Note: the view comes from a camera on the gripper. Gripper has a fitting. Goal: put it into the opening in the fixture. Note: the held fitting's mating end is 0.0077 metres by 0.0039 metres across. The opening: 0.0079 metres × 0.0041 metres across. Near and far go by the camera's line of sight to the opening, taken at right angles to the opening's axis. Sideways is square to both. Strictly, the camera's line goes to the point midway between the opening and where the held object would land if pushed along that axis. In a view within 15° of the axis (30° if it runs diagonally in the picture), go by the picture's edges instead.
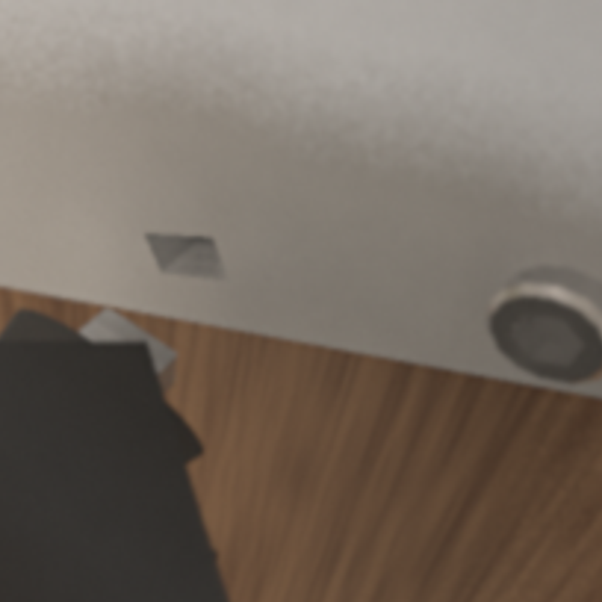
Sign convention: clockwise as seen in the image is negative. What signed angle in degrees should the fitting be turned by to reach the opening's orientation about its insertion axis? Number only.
29

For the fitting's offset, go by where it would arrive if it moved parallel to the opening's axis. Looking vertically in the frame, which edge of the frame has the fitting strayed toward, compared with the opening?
The bottom edge

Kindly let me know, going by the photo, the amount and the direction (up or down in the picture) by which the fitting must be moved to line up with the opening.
Up, 3.0 mm

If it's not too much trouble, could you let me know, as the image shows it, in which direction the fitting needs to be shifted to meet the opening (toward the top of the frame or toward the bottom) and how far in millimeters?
Toward the top of the frame, 3.0 mm

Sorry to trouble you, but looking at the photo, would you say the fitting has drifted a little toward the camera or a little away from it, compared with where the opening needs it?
away

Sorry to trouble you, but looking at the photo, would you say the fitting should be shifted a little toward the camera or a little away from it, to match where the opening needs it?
toward

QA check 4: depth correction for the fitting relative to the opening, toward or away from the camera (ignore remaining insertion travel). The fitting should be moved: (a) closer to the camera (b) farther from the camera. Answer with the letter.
a
